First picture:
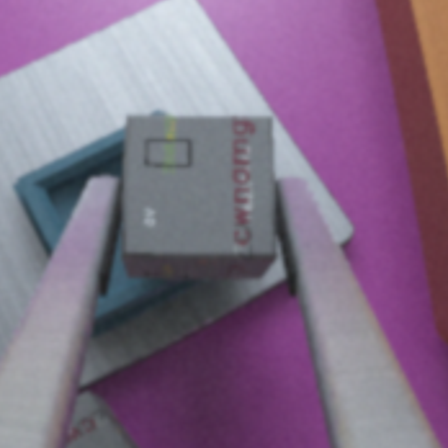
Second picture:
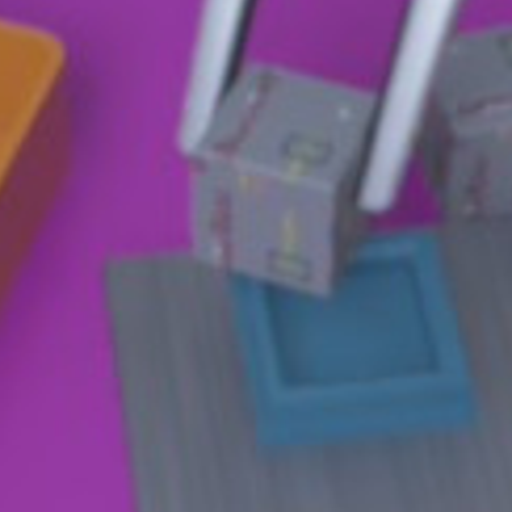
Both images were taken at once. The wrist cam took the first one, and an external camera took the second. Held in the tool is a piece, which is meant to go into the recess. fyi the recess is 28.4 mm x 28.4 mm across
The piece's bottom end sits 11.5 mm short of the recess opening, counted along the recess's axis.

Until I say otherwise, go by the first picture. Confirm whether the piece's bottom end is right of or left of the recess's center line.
right

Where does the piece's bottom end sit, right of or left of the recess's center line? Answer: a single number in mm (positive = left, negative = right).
-14.5

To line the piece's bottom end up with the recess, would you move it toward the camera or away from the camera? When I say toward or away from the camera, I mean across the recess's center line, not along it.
away

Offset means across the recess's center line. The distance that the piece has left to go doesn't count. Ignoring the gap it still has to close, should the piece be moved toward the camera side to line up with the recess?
No

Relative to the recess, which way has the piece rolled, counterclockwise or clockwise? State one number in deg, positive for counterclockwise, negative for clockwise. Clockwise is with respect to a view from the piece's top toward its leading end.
-30

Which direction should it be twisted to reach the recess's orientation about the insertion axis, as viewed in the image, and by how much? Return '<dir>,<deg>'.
counterclockwise,30

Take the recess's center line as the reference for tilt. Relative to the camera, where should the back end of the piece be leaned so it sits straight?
Away from the camera

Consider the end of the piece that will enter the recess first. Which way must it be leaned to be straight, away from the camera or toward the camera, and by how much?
Toward the camera, 4°
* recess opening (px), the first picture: [126, 211]
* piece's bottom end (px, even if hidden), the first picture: [195, 217]
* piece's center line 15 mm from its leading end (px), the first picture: [197, 201]
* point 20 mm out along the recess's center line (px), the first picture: [117, 184]
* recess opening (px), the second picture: [352, 312]
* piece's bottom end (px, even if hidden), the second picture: [286, 233]
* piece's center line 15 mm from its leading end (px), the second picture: [287, 175]
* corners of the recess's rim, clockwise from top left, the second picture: [267, 263], [411, 249], [439, 363], [290, 379]
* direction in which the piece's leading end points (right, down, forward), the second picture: [-0.03, 0.71, 0.71]
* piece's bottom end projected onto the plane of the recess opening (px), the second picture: [284, 271]
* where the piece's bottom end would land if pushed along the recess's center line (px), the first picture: [195, 230]

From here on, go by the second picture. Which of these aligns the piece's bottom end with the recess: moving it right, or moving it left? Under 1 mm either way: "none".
right

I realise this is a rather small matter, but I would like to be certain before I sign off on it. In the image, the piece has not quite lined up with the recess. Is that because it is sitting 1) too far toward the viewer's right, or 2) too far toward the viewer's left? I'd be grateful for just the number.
2
